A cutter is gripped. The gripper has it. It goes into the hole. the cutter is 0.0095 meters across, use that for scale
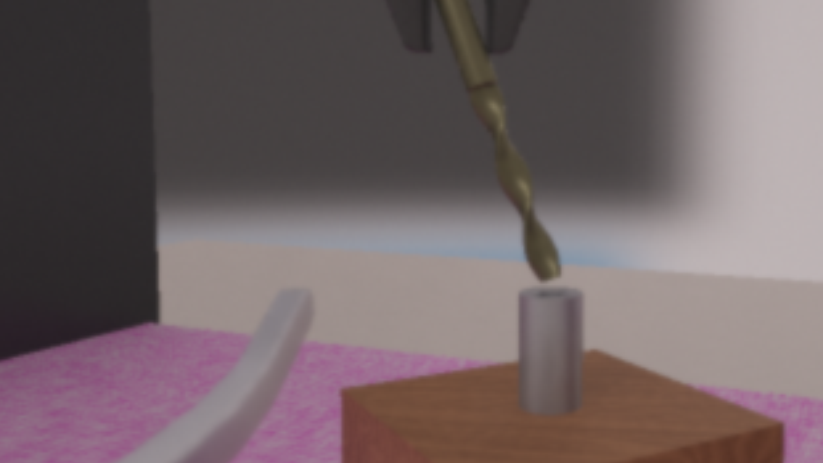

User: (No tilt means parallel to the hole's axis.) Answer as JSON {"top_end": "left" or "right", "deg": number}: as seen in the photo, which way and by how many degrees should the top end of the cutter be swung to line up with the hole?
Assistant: {"top_end": "right", "deg": 20}
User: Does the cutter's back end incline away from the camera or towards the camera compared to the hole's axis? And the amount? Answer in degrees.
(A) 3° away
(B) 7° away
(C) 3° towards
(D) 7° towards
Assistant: B
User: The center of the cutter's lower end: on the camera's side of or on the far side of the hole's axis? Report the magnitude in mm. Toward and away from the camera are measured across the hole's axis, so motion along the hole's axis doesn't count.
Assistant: Can't tell exactly from this view: somewhere between 5.0 mm to the camera's side and 12.0 mm to the far side. A closer look or another angle would help.
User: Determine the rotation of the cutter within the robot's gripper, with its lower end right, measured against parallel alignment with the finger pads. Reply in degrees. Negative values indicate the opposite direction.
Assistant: +19
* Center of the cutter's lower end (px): (550, 279)
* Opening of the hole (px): (550, 292)
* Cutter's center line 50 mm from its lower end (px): (493, 117)
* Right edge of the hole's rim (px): (568, 292)
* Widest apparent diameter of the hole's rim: 34 px
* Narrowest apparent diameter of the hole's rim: 6 px
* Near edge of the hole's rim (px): (550, 295)
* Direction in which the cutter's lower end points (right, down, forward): [0.34, 0.94, -0.03]
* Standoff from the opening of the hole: 3.8 mm
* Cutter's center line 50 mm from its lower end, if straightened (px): (551, 105)
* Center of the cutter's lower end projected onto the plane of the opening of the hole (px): (550, 292)
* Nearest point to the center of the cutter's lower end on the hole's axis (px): (550, 279)
